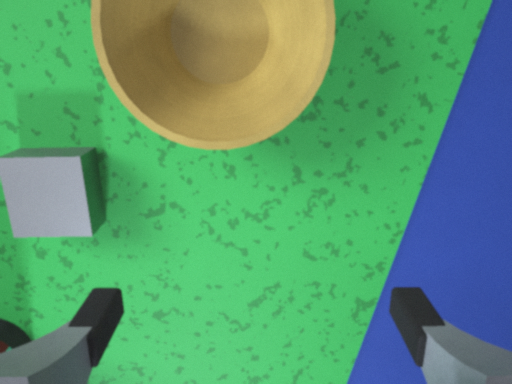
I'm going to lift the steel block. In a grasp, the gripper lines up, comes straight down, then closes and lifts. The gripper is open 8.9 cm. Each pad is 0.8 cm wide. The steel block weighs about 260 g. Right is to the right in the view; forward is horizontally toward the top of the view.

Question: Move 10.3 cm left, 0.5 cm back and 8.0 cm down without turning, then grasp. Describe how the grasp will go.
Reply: It's held firmly, and lifts cleanly.

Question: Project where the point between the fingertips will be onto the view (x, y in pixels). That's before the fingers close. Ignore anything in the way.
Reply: [58, 221]

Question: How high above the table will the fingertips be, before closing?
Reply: 1.1 cm
